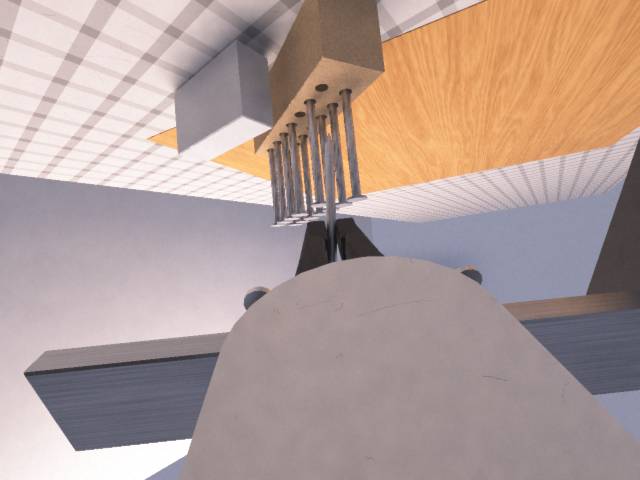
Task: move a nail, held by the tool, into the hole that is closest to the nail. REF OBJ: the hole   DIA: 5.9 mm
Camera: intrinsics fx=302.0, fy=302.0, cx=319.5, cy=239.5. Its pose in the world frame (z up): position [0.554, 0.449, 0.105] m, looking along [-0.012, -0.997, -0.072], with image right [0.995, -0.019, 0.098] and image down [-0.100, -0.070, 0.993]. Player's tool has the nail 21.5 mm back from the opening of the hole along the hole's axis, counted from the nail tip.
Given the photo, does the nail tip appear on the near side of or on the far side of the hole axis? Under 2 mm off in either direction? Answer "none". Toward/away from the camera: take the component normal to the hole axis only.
near side
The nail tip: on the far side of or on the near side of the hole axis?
near side
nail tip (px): (328, 133)
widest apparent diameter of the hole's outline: 14 px
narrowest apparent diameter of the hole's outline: 8 px
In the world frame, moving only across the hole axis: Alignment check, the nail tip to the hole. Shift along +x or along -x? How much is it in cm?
-x, 0.09 cm
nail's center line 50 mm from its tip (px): (332, 253)
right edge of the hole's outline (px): (328, 86)
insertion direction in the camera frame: [-0.10, -0.99, 0.07]
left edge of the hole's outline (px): (314, 88)
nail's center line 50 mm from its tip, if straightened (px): (341, 253)
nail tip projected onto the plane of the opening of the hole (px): (323, 83)
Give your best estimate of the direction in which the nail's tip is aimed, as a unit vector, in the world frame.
[0.07, -0.01, -1.00]
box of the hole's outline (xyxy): [314, 83, 328, 91]
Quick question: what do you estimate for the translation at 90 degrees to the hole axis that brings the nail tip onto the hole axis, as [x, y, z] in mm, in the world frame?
[-0.9, -2.9, 0.0]
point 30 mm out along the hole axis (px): (328, 155)
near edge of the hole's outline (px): (321, 83)
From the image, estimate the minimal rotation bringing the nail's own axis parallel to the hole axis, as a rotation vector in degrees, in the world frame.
[0, 4, 0]
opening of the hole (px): (321, 87)
